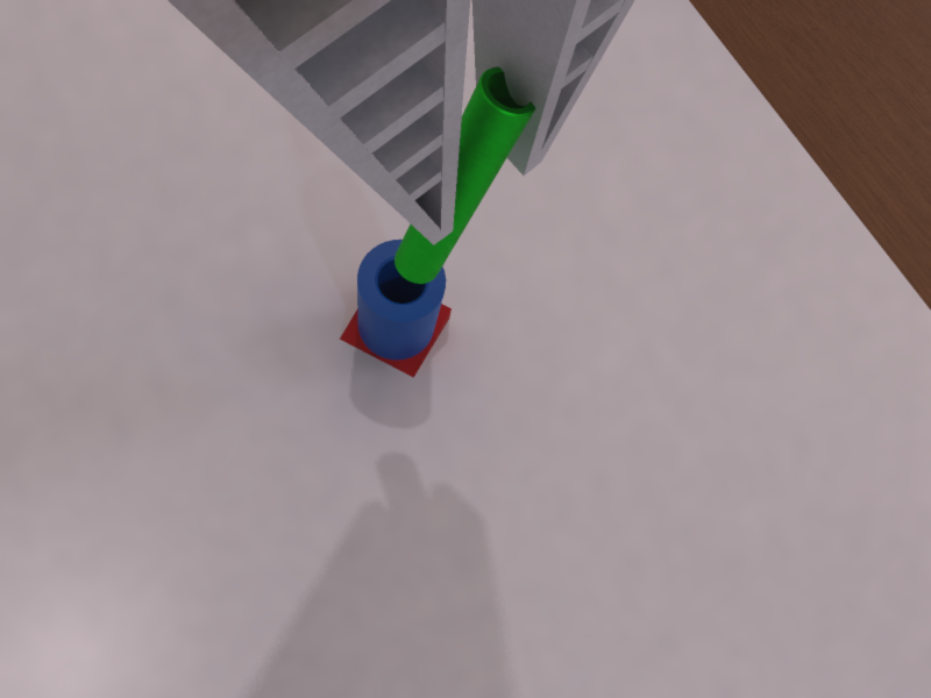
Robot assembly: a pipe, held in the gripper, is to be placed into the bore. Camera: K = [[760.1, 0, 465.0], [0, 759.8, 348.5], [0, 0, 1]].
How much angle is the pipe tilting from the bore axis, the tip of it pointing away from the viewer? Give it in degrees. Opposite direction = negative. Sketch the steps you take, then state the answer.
Tip at (417,263)
30 mm back along its center line: (469,166)
If it were straight, that would be at (430,186)
The difference has a component of 29.1 px away from the viewer
At about 5.58 px/mm, that's 29.1 / 5.58 = 5.2 mm
Its back end leans asin(5.2 / 30) = 10° that way, so its tip points toward the viewer
Answer: -10

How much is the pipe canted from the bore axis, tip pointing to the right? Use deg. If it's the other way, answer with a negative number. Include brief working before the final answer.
Tip at (417,263)
30 mm back along its center line: (469,166)
If it were straight, that would be at (430,186)
The difference has a component of 36.2 px to the right
At about 6.34 px/mm, that's 36.2 / 6.34 = 5.7 mm
Its back end leans asin(5.7 / 30) = 11° that way, so its tip points to the left
Answer: -11

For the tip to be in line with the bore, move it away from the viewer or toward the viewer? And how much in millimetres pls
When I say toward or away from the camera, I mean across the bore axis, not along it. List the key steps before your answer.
Tip at (417,263), bore at (401,279)
Gap along the axis ≈ 20.7 mm
Pushed straight in, it lands at (410,301)
Its miss has a component of 20.0 px toward the viewer
Scale that way ≈ 4.23 px/mm
Offset = 20.0 / 4.23 = 4.7 mm
Answer: Away, 4.7 mm

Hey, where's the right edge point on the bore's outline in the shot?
(425,283)

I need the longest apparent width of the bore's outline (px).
49 px

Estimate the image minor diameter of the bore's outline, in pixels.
45 px

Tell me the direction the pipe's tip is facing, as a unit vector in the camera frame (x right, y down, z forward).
[-0.33, 0.42, 0.84]
